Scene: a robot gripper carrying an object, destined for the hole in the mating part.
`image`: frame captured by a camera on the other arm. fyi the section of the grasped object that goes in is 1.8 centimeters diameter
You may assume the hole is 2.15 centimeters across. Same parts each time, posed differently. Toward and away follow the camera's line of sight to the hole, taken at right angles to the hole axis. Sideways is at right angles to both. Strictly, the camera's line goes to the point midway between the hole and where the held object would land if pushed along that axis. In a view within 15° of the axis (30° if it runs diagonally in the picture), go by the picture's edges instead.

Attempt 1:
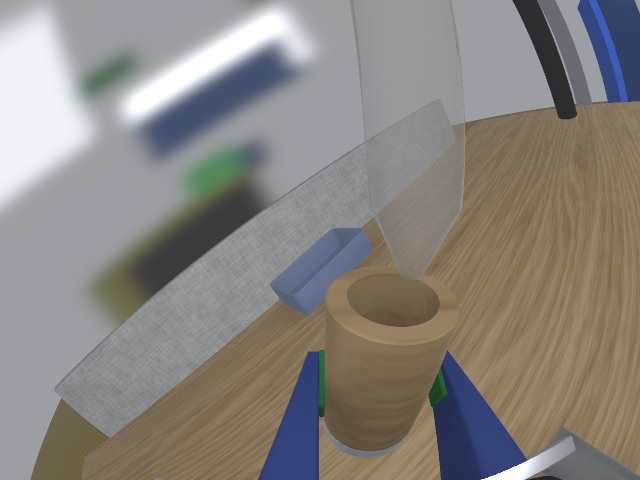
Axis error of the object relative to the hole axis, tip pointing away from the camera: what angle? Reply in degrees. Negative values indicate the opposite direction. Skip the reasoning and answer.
5
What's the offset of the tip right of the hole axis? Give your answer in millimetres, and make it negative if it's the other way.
3.0
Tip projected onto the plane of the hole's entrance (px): [407, 298]
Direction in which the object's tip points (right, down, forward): [0.10, 0.90, 0.42]
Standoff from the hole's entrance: 6.1 mm

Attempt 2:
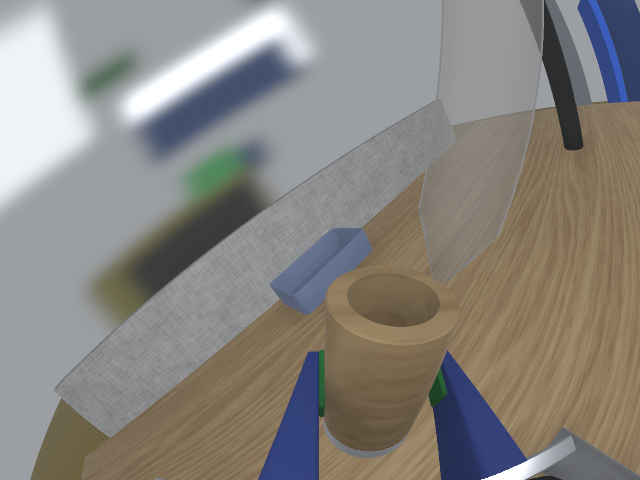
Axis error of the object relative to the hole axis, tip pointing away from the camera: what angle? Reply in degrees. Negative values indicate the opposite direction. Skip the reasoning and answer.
12
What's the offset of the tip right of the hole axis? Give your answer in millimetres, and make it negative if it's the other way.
9.8
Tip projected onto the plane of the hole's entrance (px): [437, 289]
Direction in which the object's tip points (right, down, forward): [-0.01, 0.82, 0.57]
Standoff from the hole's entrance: 3.6 mm

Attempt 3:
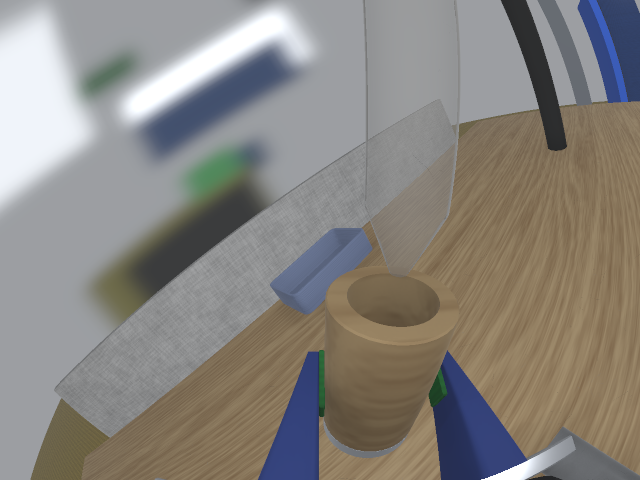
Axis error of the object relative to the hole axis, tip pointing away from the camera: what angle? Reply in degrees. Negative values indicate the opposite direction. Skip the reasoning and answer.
5
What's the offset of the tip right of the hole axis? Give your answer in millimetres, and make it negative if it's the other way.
0.2
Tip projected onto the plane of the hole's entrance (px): [396, 285]
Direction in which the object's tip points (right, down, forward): [0.03, 0.89, 0.46]
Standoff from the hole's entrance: 3.8 mm

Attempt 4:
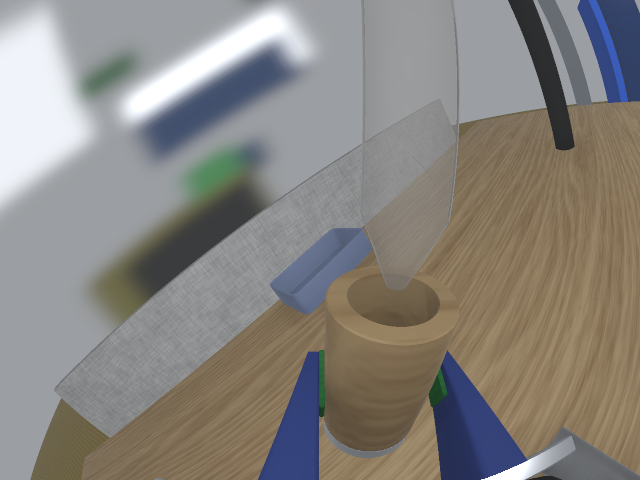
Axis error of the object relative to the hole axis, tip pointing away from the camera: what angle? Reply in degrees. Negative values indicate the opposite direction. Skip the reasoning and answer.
0
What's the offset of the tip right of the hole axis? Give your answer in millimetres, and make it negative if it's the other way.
0.0
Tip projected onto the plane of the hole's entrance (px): [394, 296]
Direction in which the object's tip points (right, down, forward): [0.00, 0.93, 0.37]
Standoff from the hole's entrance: 3.0 mm

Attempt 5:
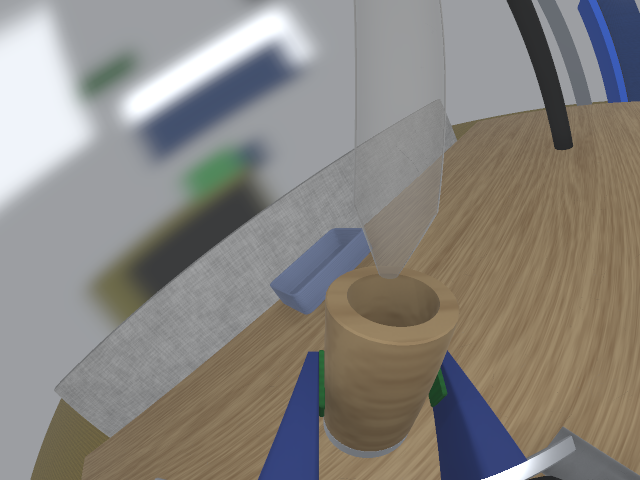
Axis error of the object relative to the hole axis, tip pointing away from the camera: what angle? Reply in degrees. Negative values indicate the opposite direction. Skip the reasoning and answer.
0
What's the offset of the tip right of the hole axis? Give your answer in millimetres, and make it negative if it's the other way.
-2.0
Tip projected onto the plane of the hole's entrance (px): [386, 287]
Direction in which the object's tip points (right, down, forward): [0.00, 0.93, 0.37]
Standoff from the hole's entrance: 3.8 mm

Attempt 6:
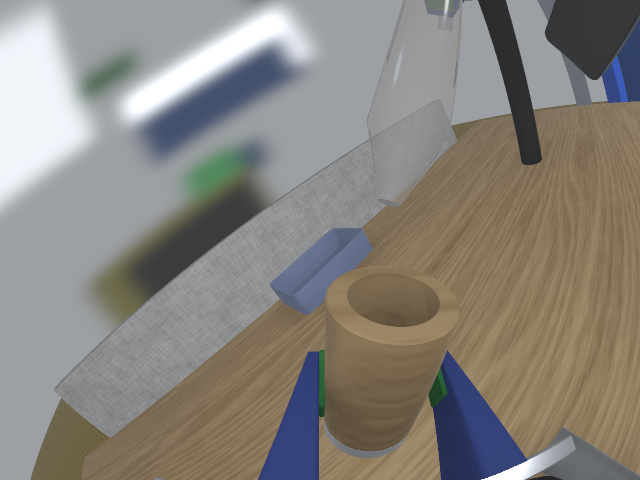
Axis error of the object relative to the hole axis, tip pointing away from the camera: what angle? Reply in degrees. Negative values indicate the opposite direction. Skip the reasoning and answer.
-27
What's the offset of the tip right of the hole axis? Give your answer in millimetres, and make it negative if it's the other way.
-3.5
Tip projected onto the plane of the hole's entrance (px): [378, 293]
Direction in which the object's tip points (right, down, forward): [-0.31, 0.95, -0.01]
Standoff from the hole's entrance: 21.0 mm

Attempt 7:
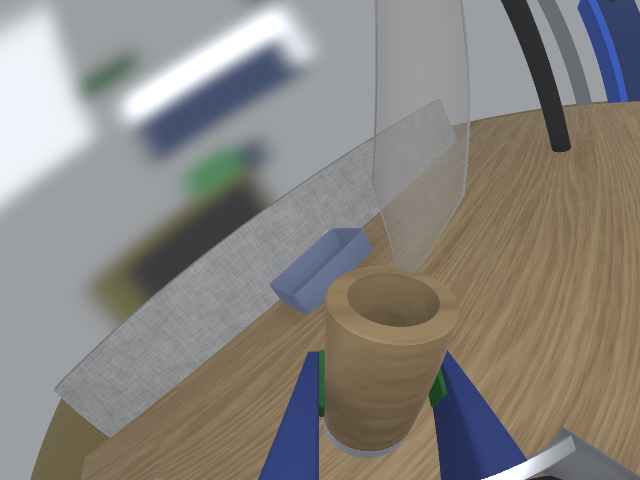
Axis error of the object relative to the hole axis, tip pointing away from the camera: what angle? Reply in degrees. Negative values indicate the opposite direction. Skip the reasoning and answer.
-4
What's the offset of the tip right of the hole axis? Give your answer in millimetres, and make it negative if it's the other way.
2.0
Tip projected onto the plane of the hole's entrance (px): [401, 301]
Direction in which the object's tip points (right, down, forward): [-0.03, 0.95, 0.31]
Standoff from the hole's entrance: 8.5 mm

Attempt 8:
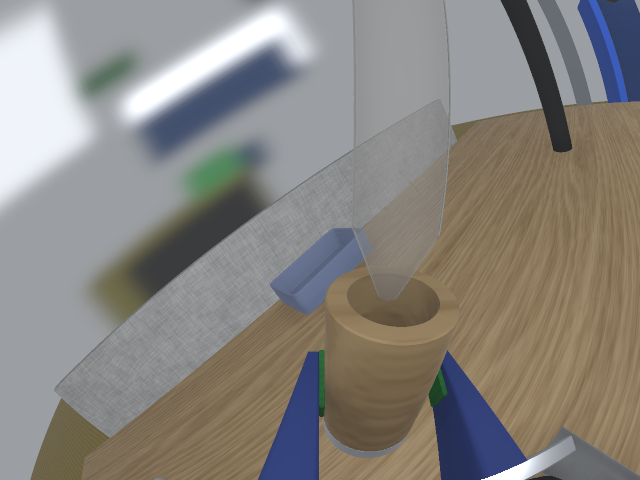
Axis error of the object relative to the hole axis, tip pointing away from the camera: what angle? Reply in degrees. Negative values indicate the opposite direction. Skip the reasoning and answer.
0
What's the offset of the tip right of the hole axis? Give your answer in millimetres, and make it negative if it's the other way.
-1.5
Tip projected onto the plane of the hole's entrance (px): [387, 295]
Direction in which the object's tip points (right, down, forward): [0.00, 0.93, 0.37]
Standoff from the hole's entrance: 0.2 mm
